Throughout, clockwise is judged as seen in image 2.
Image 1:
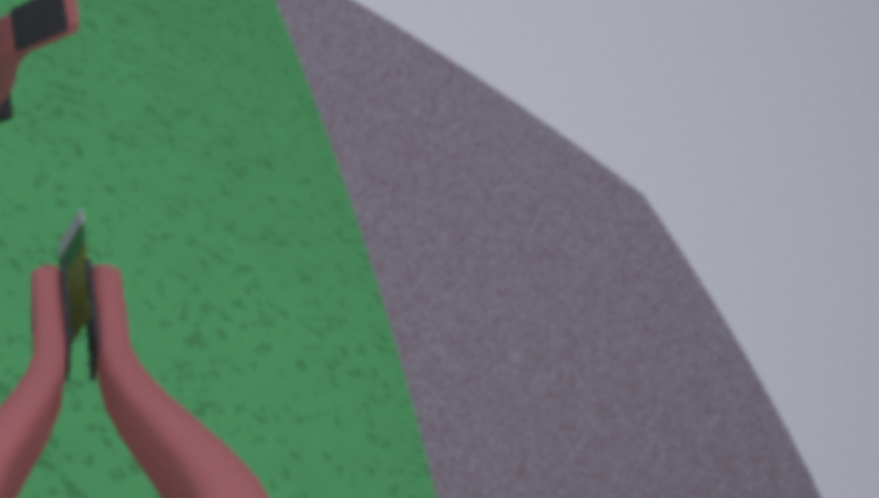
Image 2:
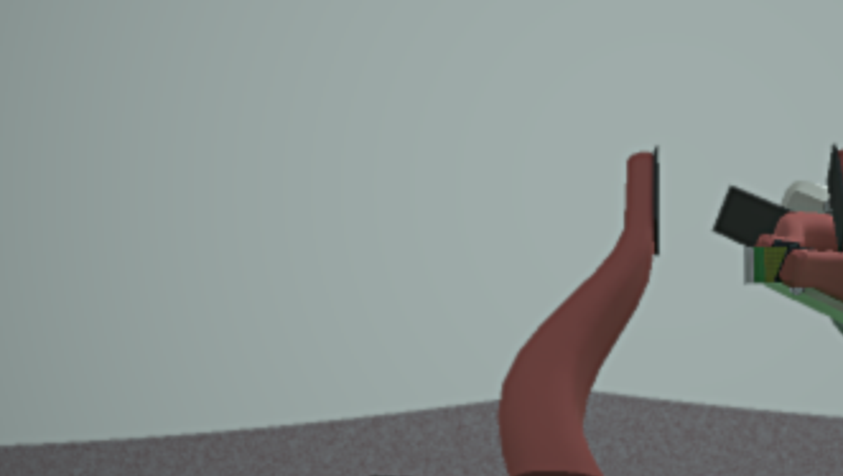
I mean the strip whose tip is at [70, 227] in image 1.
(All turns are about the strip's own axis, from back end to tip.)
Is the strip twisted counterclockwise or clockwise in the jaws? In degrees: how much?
24.0° counterclockwise
